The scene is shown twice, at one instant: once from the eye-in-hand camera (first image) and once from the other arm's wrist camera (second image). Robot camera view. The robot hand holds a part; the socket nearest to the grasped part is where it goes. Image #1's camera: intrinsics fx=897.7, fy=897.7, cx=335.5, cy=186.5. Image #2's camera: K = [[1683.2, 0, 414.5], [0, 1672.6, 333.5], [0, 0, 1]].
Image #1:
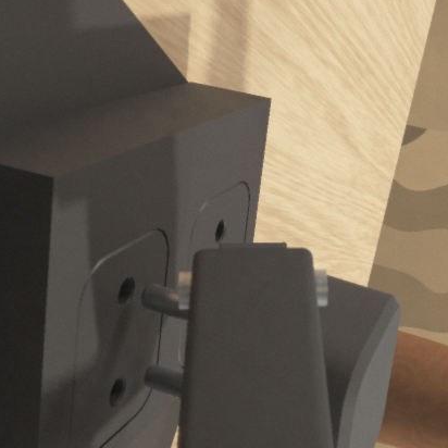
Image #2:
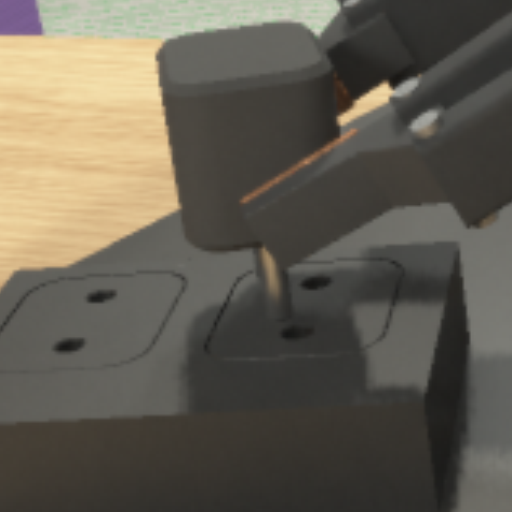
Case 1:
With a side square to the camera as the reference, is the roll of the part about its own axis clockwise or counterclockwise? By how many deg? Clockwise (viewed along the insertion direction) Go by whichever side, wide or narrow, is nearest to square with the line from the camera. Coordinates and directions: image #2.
Counterclockwise, 2 degrees
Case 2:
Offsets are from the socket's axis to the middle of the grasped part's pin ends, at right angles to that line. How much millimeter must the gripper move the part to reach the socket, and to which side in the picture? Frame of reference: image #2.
5.0 mm to the right
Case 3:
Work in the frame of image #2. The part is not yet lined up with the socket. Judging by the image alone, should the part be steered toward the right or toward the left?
Toward the right
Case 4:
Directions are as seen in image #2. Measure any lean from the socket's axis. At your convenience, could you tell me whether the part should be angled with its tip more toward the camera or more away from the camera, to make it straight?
Away
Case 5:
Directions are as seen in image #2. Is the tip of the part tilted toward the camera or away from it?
toward
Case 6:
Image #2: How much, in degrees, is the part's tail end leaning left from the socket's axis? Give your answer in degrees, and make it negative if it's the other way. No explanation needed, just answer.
-1
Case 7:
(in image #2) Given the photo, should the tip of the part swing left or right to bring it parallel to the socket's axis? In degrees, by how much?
Right, 1 degree
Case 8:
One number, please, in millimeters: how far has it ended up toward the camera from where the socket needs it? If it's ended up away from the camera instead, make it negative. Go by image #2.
-1.5 mm
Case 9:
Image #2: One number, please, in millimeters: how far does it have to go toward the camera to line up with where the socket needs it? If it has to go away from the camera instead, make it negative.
+1.5 mm
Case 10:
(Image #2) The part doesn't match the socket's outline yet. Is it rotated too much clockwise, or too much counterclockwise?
It's rotated too much counterclockwise.
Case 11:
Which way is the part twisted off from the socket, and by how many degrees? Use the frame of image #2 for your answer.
Counterclockwise, 16°
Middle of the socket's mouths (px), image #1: (122, 342)
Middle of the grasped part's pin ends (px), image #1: (147, 335)
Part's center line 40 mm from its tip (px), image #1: (357, 408)
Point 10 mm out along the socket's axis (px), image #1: (173, 357)
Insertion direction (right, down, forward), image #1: [-0.94, -0.22, 0.25]
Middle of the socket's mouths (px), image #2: (307, 306)
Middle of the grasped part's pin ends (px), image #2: (275, 296)
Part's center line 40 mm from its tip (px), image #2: (241, 65)
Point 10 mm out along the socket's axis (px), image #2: (298, 252)
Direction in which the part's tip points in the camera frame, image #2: [0.10, 0.91, 0.40]
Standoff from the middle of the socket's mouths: 2.1 mm
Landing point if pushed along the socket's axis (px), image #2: (276, 307)
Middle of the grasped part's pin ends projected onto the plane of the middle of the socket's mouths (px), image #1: (137, 332)
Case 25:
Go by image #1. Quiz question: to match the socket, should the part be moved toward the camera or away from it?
Toward it
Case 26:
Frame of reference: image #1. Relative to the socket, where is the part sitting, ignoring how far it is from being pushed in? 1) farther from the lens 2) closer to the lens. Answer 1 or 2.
1
